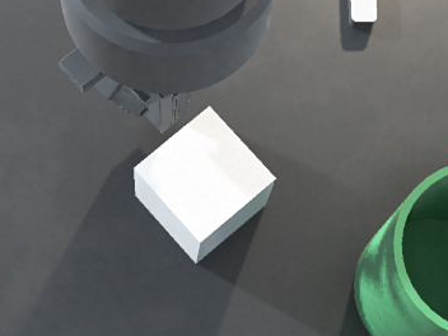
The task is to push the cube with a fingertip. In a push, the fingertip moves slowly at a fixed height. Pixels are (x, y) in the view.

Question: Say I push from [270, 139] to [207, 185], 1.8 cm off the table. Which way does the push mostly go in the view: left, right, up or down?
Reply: left

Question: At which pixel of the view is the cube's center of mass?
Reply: [202, 187]

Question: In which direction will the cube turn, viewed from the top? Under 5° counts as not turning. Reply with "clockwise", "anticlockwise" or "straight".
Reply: straight
